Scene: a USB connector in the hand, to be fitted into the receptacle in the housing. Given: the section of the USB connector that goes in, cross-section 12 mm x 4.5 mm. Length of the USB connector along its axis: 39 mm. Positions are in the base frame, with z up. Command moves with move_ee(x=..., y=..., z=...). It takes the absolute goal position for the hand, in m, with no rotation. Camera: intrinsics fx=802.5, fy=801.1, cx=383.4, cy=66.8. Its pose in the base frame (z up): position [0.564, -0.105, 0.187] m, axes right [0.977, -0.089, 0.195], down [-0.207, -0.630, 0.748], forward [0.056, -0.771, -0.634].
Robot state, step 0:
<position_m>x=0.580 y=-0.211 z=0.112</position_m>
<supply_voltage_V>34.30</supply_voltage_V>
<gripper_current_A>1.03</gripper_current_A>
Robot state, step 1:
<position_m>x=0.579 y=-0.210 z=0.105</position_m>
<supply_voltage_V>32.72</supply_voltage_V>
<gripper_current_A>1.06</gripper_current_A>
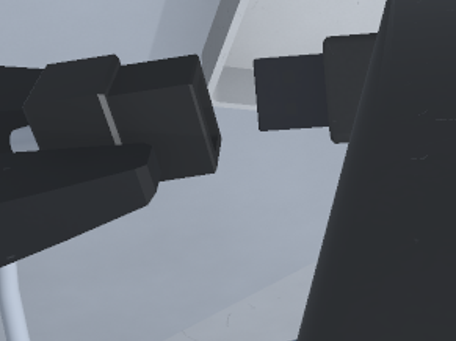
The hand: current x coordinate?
0.579 m
